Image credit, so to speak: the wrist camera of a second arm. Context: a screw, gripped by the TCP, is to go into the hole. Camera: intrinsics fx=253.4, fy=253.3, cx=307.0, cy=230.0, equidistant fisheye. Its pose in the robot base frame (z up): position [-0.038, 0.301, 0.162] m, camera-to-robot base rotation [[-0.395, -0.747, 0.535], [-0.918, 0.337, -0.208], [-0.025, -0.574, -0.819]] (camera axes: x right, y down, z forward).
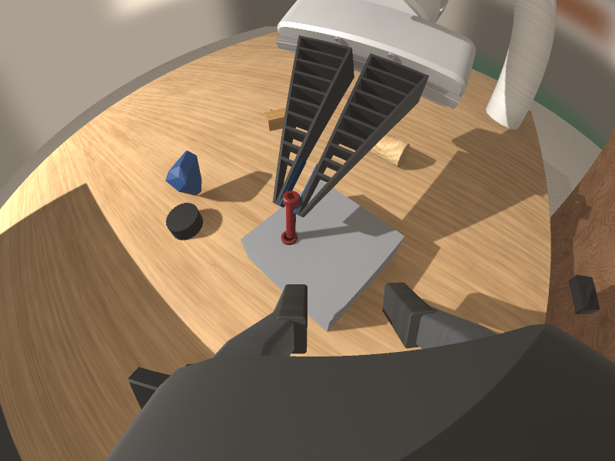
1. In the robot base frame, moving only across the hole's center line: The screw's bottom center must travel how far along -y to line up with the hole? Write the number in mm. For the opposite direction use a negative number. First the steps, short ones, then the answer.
Move right ≈ -1.3 mm, along [-0.24, -0.97, 0.00]
Move farther from the camera ≈ -0.6 mm, along [0.97, -0.24, 0.00]
y: -1.3 × -0.97 + -0.6 × -0.24 = 1.4 mm
Answer: -1.4

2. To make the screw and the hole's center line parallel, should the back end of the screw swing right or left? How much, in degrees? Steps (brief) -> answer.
Bottom at (290, 234)
30 mm back along its center line: (291, 202)
If it were straight, that would be at (286, 203)
The difference has a component of 5.0 px right
At about 1.83 px/mm, that's 5.0 / 1.83 = 2.7 mm
Its back end leans asin(2.7 / 30) = 5° that way, so its bottom points left
Answer: Left, 5 deg

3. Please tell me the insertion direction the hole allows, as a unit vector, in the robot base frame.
[0.00, 0.00, -1.00]

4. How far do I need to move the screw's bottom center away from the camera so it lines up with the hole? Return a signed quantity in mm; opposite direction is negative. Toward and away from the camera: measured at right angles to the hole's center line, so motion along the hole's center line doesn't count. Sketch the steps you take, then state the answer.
Bottom at (290, 234), hole at (289, 236)
Gap along the axis ≈ 0.8 mm
Pushed straight in, it lands at (290, 235)
Its miss has a component of 0.8 px farther from the camera
Scale that way ≈ 1.29 px/mm
Offset = 0.8 / 1.29 = 0.6 mm
Answer: -0.6

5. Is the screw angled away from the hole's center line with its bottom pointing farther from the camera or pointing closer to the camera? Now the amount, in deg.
Closer, 2 deg

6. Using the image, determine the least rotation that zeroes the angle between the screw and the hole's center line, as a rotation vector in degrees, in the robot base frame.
[-5, 0, 0]

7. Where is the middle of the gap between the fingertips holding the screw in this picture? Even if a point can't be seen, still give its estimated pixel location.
(288, 210)

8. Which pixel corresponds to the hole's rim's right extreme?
(294, 235)

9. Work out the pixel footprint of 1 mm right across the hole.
1.6

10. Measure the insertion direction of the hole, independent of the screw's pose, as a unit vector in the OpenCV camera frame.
[0.02, 0.57, 0.82]
